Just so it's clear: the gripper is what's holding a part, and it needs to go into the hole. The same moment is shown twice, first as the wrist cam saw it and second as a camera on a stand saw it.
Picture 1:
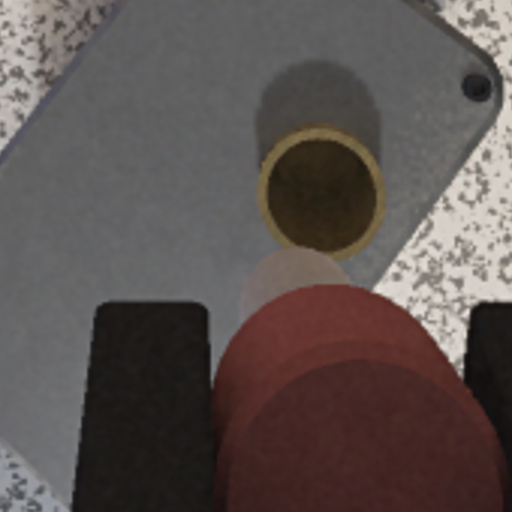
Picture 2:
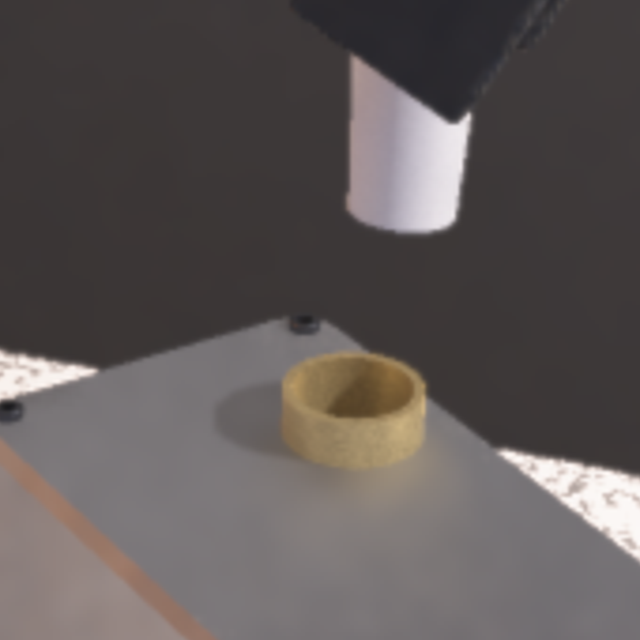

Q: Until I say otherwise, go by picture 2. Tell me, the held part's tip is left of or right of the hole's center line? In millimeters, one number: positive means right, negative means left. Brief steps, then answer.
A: Leading end at [401, 211], hole at [353, 387]
Gap along the axis ≈ 28.3 mm
Pushed straight in, it lands at [395, 409]
Its miss has a component of 42.3 px right
Scale that way ≈ 7.83 px/mm
Offset = 42.3 / 7.83 = 5.4 mm
Answer: 5.4
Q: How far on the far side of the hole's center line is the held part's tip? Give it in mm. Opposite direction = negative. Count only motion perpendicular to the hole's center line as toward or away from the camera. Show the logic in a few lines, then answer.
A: Leading end at [401, 211], hole at [353, 387]
Gap along the axis ≈ 28.3 mm
Pushed straight in, it lands at [395, 409]
Its miss has a component of 20.6 px toward the camera
Scale that way ≈ 3.94 px/mm
Offset = 20.6 / 3.94 = 5.2 mm
Answer: -5.2
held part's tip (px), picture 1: [298, 308]
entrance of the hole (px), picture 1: [321, 195]
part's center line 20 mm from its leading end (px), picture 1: [323, 384]
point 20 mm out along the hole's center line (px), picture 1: [325, 229]
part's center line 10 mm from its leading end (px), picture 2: [408, 136]
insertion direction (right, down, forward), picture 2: [0.00, 0.92, 0.38]
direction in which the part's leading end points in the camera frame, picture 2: [-0.06, 0.96, 0.28]
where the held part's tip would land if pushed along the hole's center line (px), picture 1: [298, 243]
